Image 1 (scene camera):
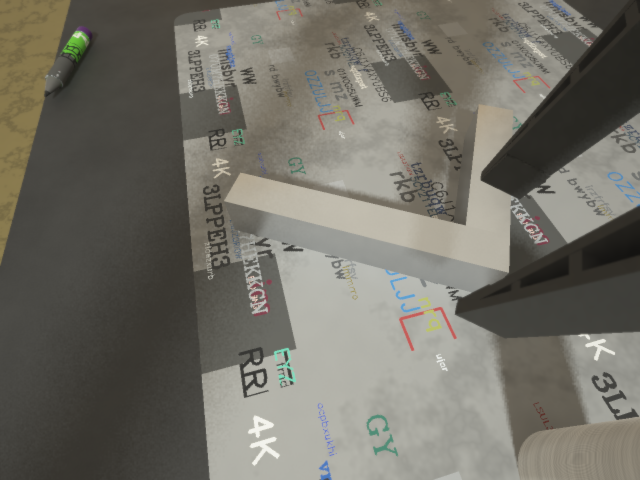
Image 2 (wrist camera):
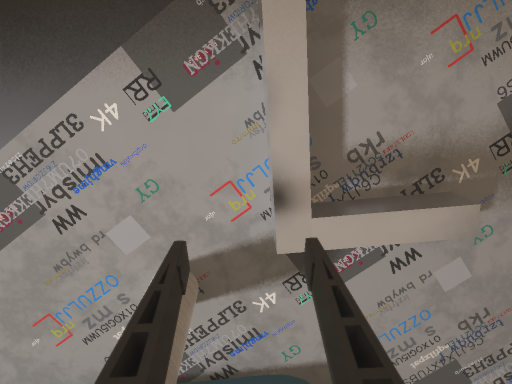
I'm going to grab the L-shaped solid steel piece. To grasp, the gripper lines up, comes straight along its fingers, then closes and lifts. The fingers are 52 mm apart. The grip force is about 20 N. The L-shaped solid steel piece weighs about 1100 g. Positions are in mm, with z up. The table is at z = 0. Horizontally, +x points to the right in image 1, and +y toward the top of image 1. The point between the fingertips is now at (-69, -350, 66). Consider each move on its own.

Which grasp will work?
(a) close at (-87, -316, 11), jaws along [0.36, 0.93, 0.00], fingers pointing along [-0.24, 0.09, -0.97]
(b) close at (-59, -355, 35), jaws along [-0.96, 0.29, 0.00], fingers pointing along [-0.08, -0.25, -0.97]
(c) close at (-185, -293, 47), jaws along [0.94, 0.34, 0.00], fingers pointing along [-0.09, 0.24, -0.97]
(a)

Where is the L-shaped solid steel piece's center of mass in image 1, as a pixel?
(413, 208)

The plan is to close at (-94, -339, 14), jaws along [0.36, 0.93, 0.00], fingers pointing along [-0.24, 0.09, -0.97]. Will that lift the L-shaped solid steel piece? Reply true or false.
false

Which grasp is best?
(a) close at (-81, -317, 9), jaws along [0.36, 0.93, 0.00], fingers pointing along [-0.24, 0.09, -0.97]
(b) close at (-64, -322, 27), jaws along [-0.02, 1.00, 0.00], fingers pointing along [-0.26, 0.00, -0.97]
(a)

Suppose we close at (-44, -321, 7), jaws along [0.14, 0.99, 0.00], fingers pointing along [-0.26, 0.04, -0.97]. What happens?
A finger hits the L-shaped solid steel piece on the way in.
